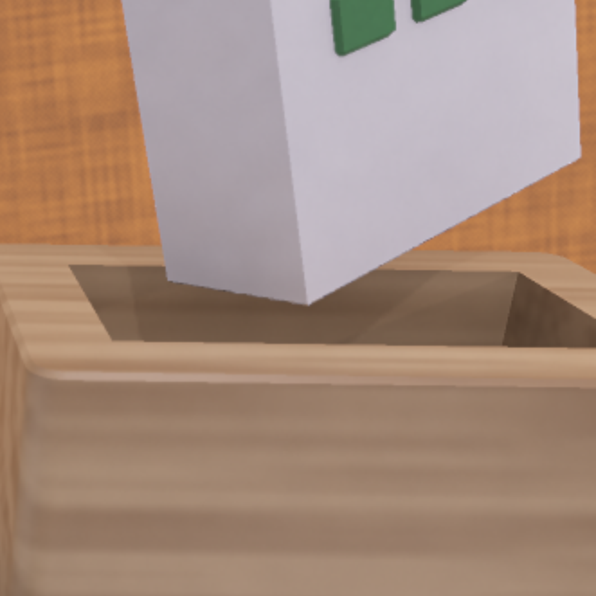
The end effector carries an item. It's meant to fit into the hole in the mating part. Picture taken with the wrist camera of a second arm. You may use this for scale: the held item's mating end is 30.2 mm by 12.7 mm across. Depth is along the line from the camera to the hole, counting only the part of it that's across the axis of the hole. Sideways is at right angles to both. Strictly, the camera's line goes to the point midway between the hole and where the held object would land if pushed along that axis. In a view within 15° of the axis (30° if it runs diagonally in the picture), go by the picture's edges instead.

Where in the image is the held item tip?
(376,221)
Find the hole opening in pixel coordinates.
(332,303)
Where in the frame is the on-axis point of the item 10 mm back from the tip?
(362,88)
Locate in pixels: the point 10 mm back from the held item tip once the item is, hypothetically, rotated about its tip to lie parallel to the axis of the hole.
(400,83)
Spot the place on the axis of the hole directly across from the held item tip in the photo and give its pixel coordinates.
(343,238)
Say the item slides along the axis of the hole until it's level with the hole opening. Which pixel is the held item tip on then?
(365,282)
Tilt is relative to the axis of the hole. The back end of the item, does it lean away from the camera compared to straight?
No
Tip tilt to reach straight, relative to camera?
5.9° toward the camera.
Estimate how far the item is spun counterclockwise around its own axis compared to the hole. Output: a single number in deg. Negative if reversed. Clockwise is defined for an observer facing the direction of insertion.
32.0
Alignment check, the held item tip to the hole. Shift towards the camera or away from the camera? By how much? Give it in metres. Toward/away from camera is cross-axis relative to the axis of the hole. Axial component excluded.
0.0065 m towards
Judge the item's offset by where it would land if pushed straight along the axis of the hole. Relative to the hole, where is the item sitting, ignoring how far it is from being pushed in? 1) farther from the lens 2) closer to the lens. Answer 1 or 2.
1
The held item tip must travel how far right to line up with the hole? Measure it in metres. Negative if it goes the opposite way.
-0.0020
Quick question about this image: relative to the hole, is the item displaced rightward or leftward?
It's displaced rightward.
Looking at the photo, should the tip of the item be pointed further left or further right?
It should be pointed further left.
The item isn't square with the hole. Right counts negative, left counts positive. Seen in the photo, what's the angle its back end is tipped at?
14.1°
